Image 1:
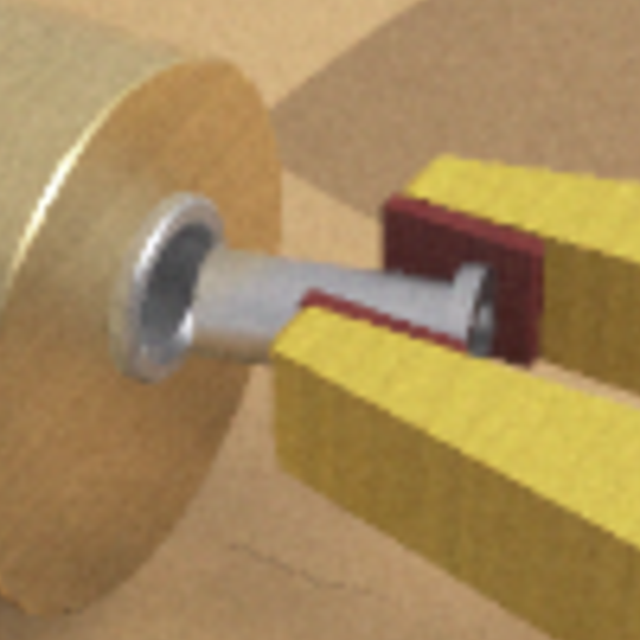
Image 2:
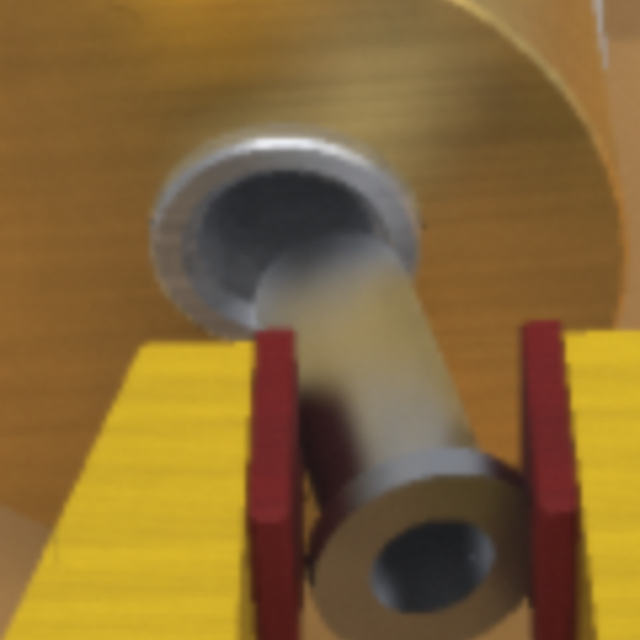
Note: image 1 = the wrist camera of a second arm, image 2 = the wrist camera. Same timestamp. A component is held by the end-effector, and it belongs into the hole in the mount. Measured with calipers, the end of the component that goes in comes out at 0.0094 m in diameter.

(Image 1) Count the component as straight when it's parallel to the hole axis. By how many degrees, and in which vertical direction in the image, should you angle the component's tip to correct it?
10° up

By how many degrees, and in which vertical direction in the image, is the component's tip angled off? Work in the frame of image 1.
10° down

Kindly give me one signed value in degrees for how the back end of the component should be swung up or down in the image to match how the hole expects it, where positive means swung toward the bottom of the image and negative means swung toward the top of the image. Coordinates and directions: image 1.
+10°

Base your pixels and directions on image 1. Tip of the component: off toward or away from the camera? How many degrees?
Toward, 9°

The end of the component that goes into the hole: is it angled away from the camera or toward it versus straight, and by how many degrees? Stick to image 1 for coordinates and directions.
Toward the camera, 9°

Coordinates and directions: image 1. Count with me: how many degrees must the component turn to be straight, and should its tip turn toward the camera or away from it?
9 degrees, away from the camera.

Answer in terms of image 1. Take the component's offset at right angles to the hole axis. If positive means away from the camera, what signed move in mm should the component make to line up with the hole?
-4 mm
